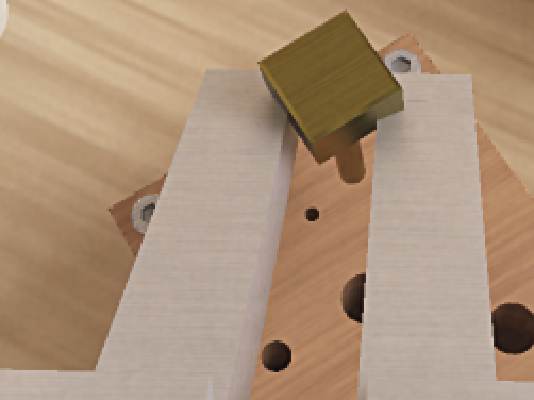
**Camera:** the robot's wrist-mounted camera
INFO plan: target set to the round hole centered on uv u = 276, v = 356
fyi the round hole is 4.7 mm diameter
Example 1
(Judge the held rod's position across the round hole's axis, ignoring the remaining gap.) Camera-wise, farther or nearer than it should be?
Farther
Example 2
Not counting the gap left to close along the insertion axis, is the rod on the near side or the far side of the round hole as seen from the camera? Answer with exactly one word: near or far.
far
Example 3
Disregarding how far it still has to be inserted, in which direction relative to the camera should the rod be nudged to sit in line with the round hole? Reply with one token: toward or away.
toward
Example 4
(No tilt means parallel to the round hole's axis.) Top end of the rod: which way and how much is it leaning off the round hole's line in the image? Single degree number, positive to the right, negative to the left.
-3°
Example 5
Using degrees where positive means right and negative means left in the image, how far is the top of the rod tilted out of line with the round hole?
-3°
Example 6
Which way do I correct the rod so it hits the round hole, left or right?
left
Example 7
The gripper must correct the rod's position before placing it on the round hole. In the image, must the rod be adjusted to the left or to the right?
To the left
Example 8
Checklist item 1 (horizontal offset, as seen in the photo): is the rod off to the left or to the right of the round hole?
Right
